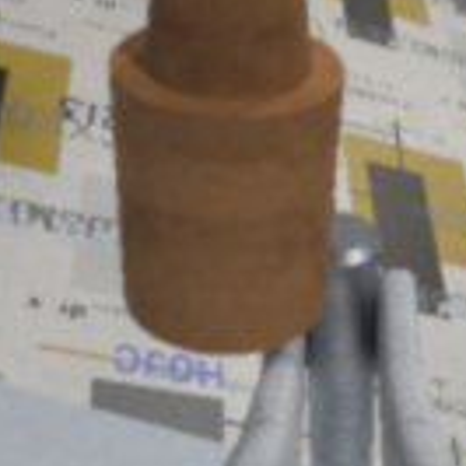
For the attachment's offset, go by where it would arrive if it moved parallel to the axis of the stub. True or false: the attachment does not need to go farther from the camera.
False
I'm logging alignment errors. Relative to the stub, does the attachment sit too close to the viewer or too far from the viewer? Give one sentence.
It sits too close to the viewer.
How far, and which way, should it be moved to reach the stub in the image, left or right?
11.9 mm right
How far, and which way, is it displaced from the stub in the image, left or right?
11.9 mm left
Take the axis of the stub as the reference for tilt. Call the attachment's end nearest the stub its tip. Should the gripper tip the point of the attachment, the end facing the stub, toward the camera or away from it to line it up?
Away from it
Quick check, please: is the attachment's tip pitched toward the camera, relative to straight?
Yes
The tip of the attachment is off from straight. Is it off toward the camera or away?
toward
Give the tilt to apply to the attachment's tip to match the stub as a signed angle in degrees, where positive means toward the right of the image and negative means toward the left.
+5°
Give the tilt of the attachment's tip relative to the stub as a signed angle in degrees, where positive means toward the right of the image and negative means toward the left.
-5°
